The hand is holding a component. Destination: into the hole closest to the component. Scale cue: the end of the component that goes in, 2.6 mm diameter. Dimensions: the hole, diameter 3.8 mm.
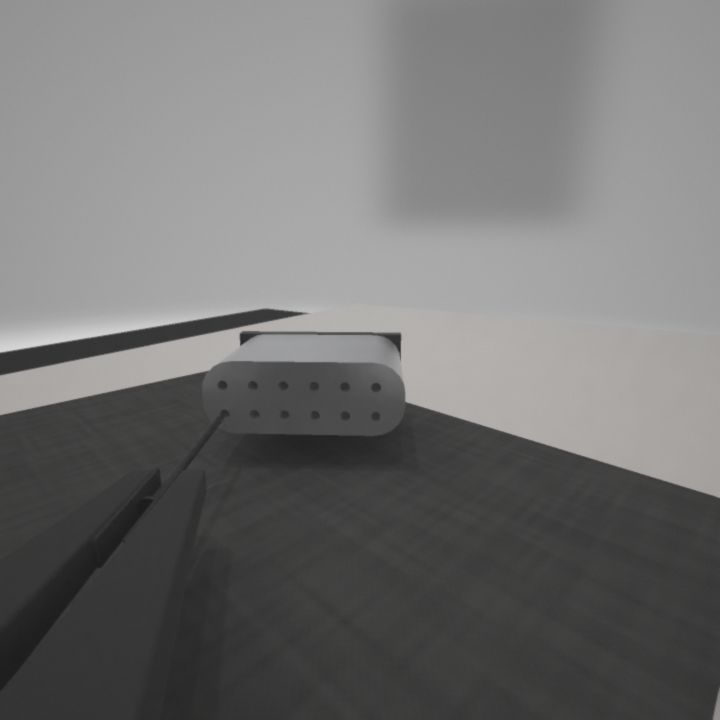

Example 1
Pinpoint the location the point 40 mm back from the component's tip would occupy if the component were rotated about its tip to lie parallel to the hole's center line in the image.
(177, 464)
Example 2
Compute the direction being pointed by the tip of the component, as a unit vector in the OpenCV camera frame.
[0.00, -0.25, 0.97]
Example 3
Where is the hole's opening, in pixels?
(224, 414)
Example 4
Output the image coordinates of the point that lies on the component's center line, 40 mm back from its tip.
(183, 464)
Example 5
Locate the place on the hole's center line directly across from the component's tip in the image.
(223, 415)
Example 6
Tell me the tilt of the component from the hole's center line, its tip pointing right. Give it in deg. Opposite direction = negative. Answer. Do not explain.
-2.6
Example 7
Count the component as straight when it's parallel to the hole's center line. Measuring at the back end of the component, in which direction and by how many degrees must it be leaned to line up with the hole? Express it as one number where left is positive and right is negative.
+2.6°
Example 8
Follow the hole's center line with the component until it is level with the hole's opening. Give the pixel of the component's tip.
(224, 413)
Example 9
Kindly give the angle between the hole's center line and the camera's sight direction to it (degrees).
28.7°
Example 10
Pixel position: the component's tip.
(223, 414)
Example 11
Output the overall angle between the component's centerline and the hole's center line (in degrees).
2.6°
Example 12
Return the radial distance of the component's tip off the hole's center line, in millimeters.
0.5 mm
